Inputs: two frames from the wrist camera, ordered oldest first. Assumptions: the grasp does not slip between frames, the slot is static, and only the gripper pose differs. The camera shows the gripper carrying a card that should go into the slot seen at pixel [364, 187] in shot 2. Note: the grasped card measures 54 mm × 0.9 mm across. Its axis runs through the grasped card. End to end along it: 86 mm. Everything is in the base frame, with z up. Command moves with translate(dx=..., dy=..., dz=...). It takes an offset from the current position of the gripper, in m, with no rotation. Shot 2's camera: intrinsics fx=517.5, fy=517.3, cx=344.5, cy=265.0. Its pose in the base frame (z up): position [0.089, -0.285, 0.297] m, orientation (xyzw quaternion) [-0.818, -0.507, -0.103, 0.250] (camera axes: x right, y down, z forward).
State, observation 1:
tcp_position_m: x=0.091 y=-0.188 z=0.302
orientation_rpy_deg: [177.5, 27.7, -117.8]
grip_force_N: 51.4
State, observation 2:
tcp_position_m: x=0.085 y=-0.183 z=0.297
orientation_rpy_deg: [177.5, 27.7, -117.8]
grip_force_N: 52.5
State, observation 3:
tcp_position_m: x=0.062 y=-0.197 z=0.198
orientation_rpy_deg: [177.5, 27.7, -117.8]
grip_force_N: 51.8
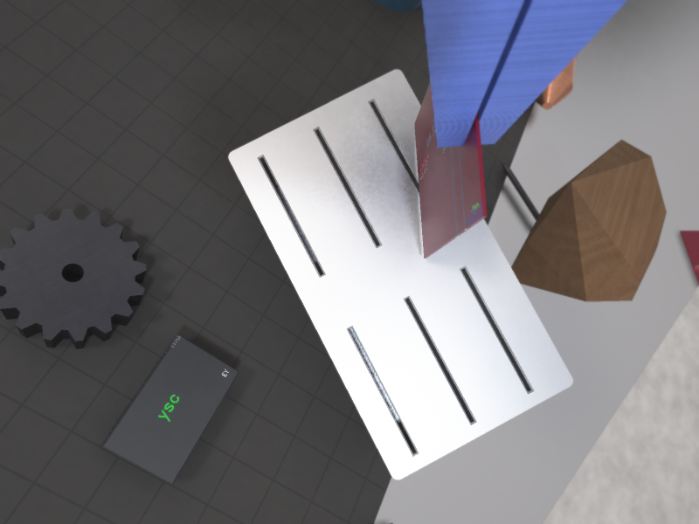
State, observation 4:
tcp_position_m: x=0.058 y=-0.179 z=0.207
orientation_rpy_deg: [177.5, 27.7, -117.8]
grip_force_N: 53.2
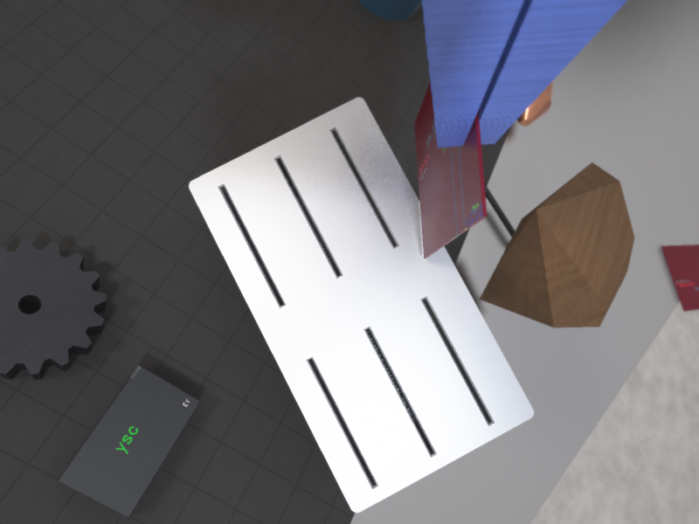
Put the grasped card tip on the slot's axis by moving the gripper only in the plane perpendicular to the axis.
translate(dx=-0.013, dy=-0.016, dz=-0.008)

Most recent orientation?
[177.5, 27.7, -117.8]

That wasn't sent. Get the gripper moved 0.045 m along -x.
translate(dx=-0.045, dy=0.000, dz=0.000)
